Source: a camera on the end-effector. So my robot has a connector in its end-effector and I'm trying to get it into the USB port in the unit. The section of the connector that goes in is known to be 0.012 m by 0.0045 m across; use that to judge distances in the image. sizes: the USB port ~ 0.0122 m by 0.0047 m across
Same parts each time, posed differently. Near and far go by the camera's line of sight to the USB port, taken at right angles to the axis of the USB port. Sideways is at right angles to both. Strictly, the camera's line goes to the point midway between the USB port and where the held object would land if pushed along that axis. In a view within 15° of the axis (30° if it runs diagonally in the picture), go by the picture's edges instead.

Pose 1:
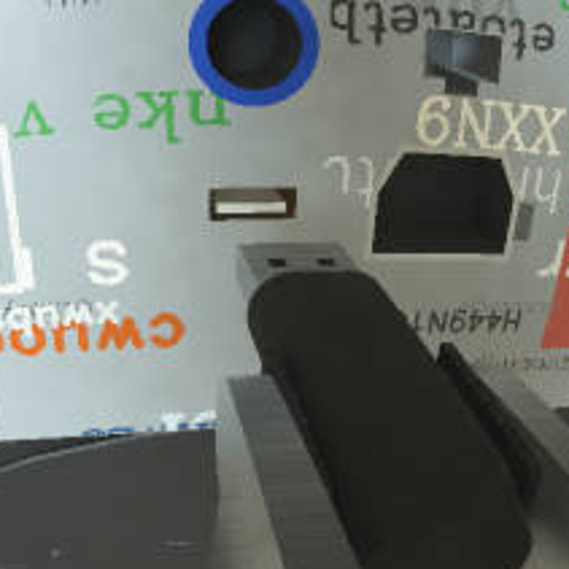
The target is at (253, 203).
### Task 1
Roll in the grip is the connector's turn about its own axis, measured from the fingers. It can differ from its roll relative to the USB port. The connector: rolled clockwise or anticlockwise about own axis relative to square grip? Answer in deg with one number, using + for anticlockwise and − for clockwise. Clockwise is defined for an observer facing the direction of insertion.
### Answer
0

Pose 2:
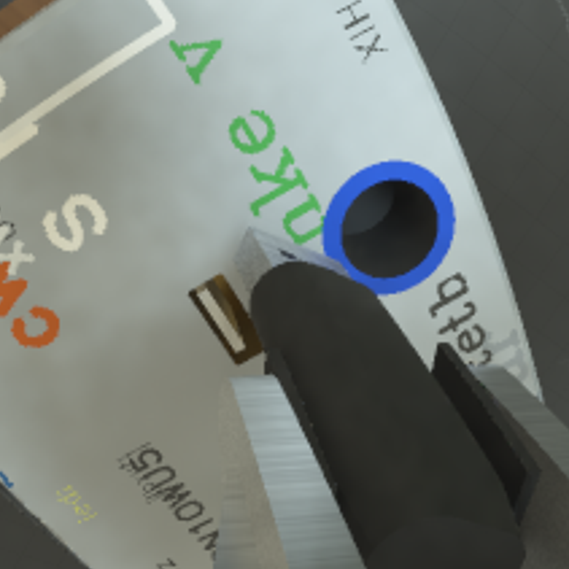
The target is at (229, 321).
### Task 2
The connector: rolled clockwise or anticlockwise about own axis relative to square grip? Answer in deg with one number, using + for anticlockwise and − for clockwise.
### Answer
-23

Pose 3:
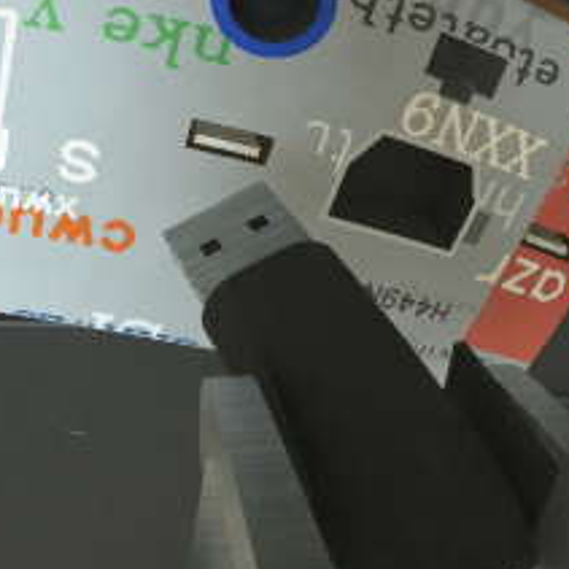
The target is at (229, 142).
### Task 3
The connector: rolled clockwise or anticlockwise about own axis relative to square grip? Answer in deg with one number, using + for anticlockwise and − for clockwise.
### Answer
21

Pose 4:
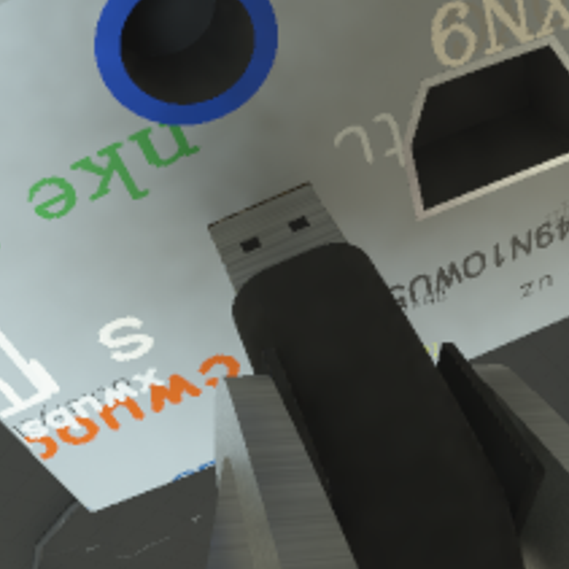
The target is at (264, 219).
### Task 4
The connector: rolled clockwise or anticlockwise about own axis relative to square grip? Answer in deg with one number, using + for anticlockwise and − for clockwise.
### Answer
23

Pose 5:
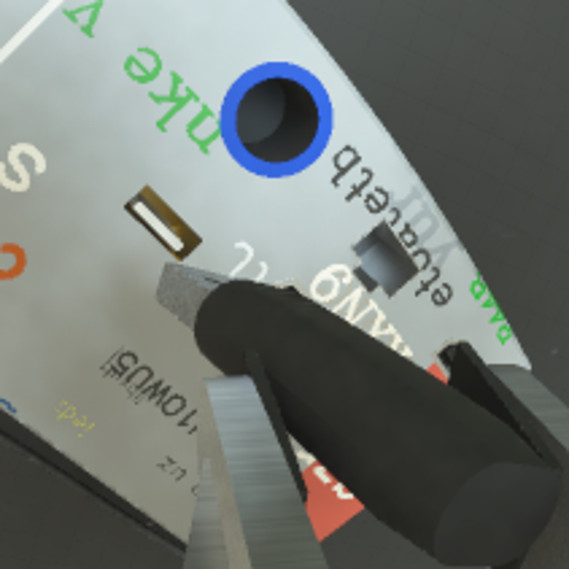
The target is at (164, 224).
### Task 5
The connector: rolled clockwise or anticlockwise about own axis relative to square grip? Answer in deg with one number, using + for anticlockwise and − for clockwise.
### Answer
-20

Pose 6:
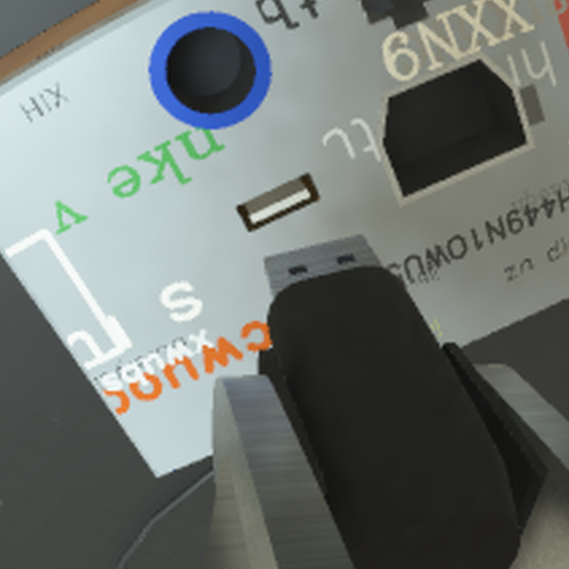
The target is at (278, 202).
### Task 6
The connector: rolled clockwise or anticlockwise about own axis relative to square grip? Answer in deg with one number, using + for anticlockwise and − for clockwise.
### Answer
16

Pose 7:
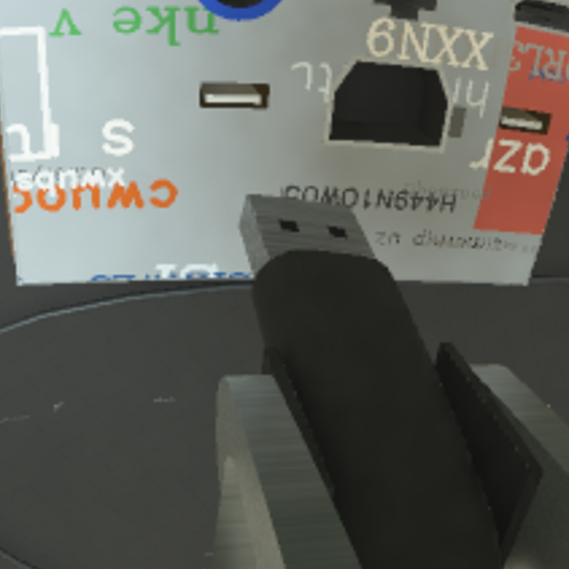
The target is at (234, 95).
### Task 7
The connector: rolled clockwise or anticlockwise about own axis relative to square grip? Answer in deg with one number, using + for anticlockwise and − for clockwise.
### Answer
-9

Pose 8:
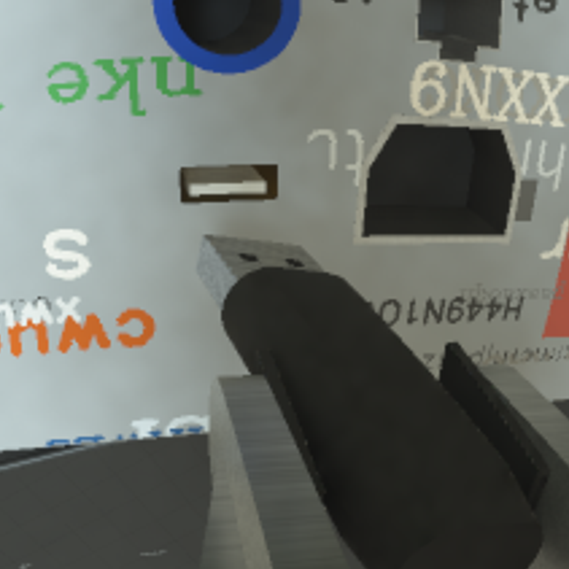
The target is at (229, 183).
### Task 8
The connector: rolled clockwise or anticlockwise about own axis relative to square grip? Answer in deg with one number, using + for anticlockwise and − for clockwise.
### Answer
-12
